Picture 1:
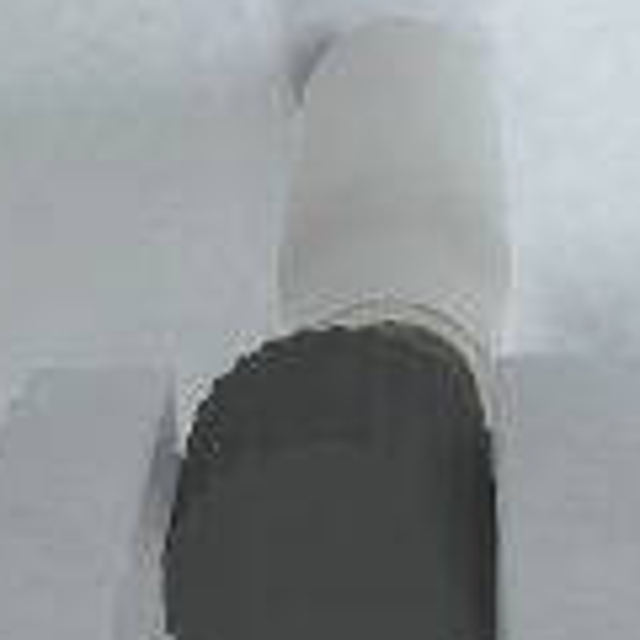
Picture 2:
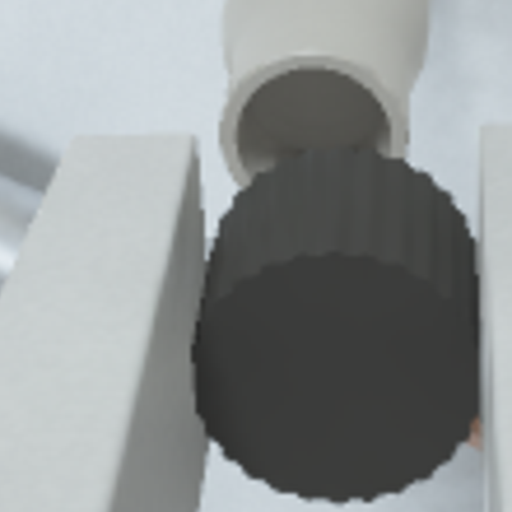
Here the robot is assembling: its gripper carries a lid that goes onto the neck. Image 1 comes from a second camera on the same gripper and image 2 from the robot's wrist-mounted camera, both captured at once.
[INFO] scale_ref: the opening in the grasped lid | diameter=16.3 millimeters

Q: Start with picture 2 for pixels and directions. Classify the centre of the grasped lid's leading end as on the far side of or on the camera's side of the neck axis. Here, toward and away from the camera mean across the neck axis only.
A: far side
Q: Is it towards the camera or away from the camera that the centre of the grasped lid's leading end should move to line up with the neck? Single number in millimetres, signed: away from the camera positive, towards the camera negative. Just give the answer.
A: -3
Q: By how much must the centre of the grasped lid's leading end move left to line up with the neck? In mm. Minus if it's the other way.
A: 3
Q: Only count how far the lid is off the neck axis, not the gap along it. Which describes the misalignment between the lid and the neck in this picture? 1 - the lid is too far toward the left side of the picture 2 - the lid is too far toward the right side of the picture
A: 2
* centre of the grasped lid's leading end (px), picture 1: (340, 468)
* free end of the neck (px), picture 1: (390, 403)
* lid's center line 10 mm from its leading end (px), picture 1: (334, 543)
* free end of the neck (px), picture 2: (313, 139)
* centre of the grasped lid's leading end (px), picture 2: (344, 268)
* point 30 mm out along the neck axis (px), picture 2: (293, 327)
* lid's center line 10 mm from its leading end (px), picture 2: (339, 336)
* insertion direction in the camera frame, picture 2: [0.06, -0.51, 0.86]
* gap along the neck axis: 16 mm
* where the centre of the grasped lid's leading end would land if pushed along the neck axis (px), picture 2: (350, 172)
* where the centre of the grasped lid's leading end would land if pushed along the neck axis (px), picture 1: (348, 365)
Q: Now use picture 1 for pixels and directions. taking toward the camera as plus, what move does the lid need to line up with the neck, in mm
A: -3 mm
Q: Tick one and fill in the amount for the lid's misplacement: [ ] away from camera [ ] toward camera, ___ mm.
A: Toward camera, 3 mm
